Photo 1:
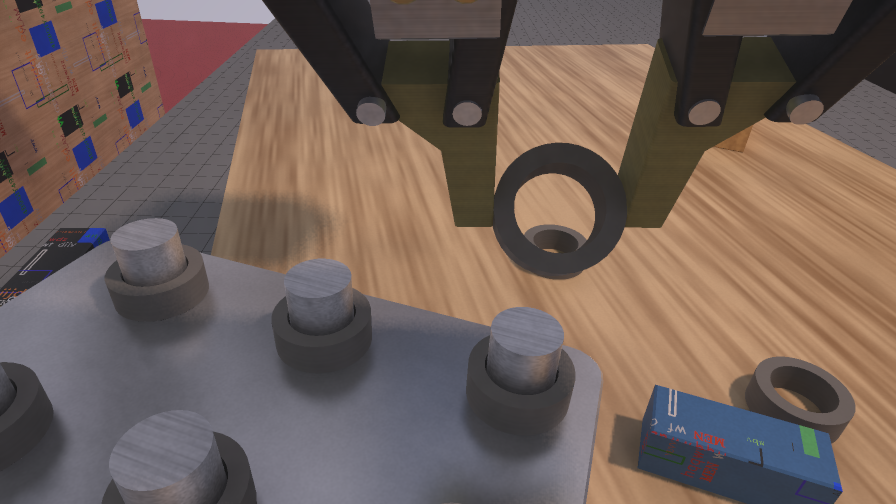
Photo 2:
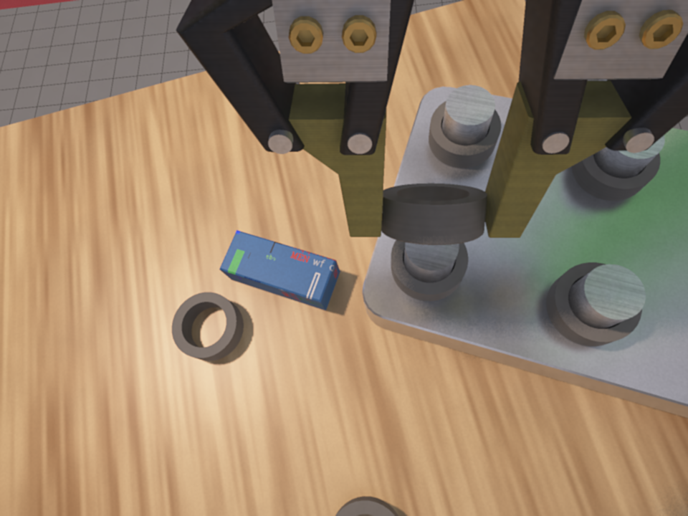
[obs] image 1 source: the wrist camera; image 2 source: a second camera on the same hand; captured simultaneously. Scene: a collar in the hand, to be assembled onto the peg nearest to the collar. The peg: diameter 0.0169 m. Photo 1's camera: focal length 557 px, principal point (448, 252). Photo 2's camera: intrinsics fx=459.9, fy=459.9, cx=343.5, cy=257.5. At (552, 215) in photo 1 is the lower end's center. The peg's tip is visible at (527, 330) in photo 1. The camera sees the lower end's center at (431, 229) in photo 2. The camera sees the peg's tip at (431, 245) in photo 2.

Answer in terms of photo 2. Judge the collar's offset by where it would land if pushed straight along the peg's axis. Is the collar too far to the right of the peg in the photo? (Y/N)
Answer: N

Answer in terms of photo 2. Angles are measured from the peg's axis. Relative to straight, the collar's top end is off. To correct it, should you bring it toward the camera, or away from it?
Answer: toward

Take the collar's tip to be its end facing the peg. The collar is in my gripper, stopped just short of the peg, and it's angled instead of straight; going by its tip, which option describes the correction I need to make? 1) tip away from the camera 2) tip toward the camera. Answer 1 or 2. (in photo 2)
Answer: 1

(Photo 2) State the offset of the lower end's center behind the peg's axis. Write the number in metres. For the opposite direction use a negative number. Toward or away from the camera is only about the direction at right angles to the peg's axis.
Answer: -0.006

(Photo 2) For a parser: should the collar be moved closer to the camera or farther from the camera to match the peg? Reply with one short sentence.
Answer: It should be moved farther from the camera.

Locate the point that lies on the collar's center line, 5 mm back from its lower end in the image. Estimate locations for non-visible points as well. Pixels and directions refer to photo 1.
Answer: (556, 211)

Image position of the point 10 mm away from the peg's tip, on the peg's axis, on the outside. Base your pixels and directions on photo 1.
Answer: (532, 296)

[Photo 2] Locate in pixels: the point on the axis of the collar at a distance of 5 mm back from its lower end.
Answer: (432, 210)

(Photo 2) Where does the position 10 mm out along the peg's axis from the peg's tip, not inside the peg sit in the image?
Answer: (434, 233)

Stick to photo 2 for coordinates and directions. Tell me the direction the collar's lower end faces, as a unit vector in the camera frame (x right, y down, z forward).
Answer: [0.03, 0.94, 0.34]

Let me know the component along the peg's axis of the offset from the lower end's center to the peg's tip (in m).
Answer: 0.027 m

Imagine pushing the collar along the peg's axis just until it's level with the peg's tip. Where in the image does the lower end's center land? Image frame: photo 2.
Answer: (424, 263)

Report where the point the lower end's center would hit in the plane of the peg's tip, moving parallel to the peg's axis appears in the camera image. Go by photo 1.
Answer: (535, 313)
